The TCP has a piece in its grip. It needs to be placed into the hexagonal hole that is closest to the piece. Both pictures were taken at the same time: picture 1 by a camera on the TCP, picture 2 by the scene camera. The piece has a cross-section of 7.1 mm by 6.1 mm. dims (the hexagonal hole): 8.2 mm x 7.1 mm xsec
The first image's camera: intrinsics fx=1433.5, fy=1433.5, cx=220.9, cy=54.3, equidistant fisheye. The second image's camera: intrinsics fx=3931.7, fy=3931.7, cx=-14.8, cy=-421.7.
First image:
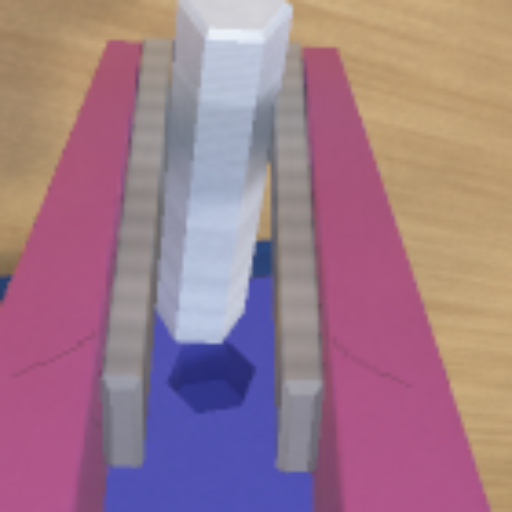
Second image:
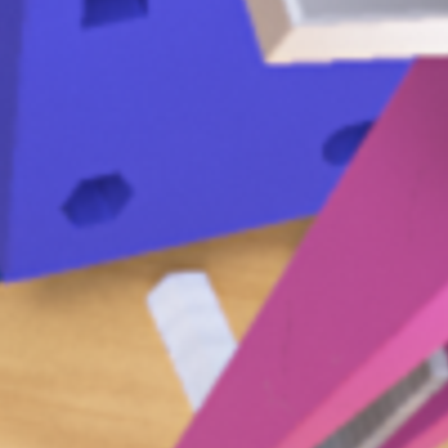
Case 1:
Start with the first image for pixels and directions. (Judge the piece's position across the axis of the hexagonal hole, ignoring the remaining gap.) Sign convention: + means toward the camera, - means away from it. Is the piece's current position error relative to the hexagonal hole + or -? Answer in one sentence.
The error is +.
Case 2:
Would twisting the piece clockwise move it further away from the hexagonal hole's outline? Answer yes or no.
Yes
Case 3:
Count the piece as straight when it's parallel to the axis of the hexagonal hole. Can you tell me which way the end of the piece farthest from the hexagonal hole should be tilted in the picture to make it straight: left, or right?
Left
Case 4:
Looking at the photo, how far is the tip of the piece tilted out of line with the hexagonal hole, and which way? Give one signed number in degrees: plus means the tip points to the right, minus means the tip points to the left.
-2°
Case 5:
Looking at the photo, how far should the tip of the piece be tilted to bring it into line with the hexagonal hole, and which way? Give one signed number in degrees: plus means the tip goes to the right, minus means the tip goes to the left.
2°
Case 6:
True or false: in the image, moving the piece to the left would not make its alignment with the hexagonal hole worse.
False
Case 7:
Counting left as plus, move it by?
-1.4 mm
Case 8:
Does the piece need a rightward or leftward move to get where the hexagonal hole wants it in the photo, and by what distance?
Rightward, 1.4 mm
